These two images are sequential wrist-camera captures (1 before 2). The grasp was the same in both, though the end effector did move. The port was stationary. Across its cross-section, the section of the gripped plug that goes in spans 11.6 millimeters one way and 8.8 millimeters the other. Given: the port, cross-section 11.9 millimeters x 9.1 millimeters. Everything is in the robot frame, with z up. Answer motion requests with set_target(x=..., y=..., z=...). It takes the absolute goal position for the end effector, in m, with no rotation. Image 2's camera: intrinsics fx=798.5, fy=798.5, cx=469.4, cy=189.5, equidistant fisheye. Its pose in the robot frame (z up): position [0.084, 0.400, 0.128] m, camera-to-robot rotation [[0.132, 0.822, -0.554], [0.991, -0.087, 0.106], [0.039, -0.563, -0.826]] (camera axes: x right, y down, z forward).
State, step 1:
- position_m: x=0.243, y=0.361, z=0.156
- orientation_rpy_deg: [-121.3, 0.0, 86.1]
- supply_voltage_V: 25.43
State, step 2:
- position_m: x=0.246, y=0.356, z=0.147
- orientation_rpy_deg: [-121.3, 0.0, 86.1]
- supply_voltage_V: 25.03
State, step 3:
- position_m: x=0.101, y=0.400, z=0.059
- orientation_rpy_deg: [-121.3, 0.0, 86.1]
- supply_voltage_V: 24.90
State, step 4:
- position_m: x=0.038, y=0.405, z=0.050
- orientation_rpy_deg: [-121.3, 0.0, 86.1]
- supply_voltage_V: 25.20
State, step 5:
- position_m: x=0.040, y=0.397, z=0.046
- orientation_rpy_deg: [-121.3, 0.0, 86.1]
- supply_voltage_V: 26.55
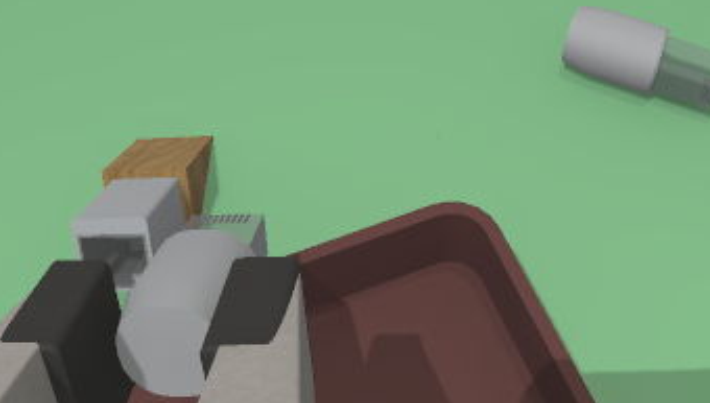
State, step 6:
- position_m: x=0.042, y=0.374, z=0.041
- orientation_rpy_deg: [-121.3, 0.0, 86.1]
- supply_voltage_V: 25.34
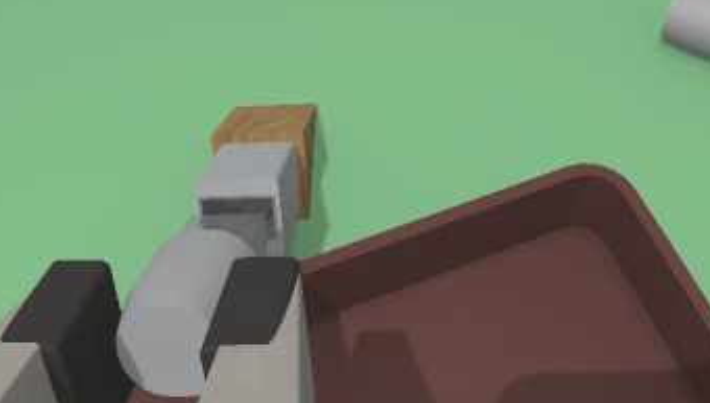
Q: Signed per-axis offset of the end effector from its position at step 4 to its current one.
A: x=0.004, y=-0.031, z=-0.009

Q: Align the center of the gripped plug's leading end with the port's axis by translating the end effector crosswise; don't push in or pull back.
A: set_target(x=0.042, y=0.374, z=0.041)
